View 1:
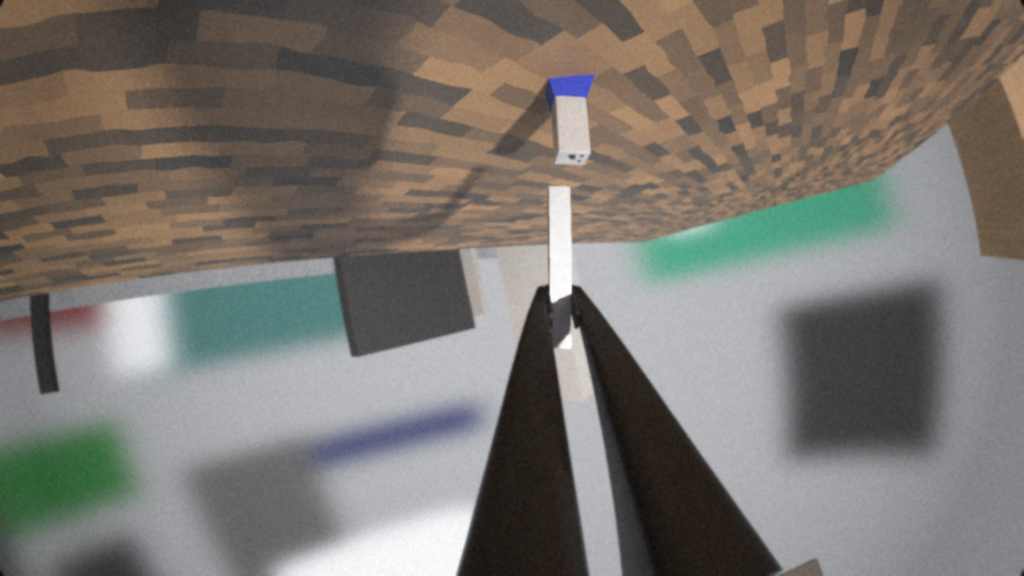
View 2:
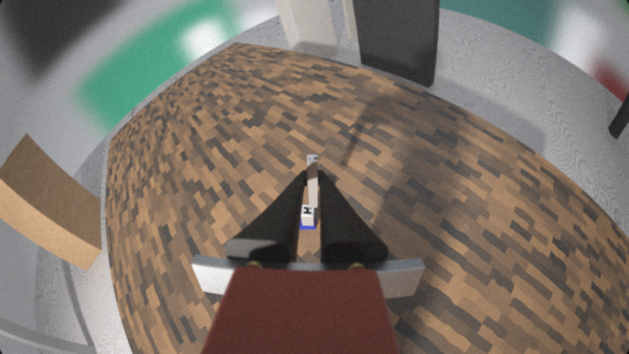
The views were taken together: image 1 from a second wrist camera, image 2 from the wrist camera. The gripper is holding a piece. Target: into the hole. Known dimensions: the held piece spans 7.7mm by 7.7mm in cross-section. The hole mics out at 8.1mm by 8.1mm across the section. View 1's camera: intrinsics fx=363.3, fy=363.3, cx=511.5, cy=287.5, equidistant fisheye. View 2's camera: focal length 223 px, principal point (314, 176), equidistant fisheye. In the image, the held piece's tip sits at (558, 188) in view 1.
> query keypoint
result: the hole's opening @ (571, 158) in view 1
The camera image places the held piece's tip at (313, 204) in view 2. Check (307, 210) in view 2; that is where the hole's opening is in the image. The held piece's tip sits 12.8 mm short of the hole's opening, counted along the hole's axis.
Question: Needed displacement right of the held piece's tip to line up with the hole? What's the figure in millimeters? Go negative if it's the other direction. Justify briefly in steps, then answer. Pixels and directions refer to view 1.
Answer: Tip at (558, 188), hole at (571, 158)
Gap along the axis ≈ 12.8 mm
Pushed straight in, it lands at (556, 158)
Its miss has a component of 14.9 px left
Scale that way ≈ 2.54 px/mm
Offset = 14.9 / 2.54 = 5.9 mm
So: 5.9

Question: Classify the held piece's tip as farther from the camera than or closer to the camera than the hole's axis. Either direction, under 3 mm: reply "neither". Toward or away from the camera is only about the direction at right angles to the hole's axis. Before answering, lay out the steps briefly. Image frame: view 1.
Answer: View 1: tip at (558, 188), hole at (571, 158)
View 2: tip at (313, 204), hole at (307, 210)
Let g be the gap along the axis, d the offset away from view 1's camera, and s the offset to the right in view 1
s ≈ -5.9 mm
In view 1 it looks 11.3 mm out along the axis: 0.92 g + 0.39 d + 0.01 s = 11.3
In view 2 it looks 5.1 mm out along the axis: 0.44 g + 0.9 d - 0.05 s = 5.1
Solving: g = 12.7 mm, d = -0.9 mm
So: neither

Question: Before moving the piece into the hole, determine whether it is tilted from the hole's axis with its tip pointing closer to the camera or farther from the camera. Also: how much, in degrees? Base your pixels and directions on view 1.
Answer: Closer, 7°

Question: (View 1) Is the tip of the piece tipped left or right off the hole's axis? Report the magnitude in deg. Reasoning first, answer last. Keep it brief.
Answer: Tip at (558, 188)
50 mm back along its center line: (559, 319)
If it were straight, that would be at (561, 320)
The difference has a component of 2.5 px left
At about 2.66 px/mm, that's 2.5 / 2.66 = 0.9 mm
Its tail end leans asin(0.9 / 50) = 1° that way, so its tip points right
So: Right, 1°
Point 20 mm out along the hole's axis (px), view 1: (574, 206)
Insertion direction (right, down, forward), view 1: [-0.01, -1.00, 0.05]
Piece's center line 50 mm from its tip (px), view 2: (312, 167)
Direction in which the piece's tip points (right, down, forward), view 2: [0.01, 0.66, 0.75]
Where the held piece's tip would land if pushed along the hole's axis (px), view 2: (313, 210)
